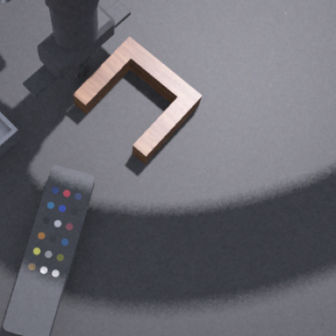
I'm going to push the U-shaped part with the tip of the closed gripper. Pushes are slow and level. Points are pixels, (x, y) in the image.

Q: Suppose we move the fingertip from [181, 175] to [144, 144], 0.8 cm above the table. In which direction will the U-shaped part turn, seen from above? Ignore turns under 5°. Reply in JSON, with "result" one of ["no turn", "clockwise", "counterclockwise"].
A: {"result": "clockwise"}
